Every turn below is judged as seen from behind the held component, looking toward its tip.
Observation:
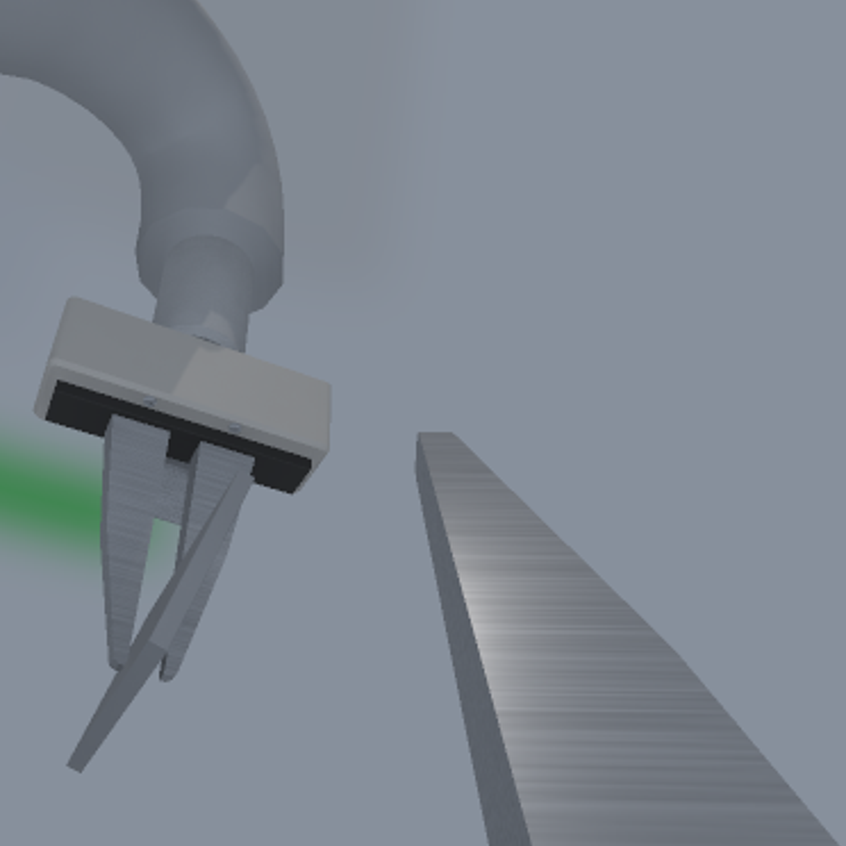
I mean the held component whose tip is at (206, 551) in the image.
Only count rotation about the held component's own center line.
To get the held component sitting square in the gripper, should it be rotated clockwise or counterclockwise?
clockwise
